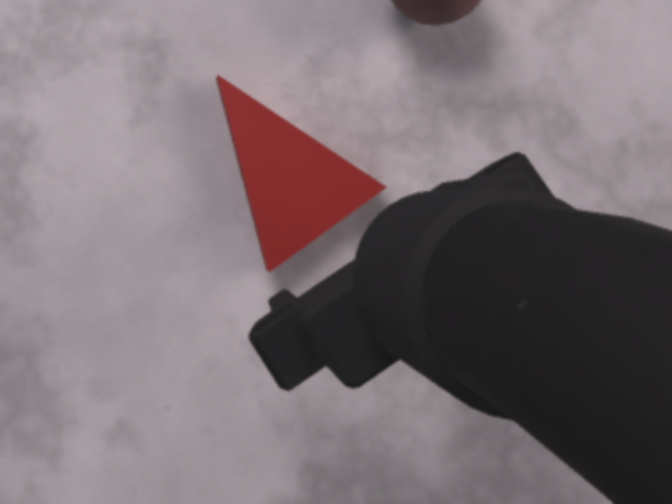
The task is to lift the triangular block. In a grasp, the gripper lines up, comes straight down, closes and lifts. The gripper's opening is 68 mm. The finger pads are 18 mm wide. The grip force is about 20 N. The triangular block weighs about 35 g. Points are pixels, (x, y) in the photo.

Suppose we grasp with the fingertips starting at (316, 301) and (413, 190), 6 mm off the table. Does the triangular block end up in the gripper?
No.
